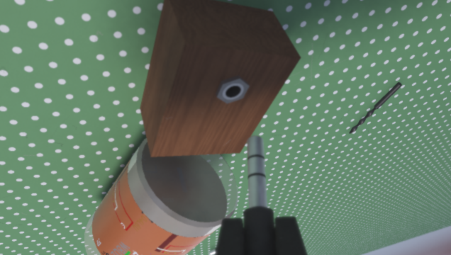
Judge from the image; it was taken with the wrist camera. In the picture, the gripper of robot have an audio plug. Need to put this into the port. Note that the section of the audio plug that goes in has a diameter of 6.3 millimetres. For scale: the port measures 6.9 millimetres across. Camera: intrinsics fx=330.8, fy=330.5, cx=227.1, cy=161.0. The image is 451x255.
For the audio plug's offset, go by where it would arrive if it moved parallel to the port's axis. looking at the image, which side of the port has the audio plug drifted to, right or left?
right

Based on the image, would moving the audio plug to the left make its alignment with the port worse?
No

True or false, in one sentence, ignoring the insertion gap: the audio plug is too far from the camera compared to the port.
True, it is too far from the camera.

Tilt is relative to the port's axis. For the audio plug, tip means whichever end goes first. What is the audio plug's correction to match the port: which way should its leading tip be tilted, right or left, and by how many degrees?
Left, 17 degrees

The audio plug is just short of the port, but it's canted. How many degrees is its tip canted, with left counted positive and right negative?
-17°

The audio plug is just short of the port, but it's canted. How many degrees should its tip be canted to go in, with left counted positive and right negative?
+17°
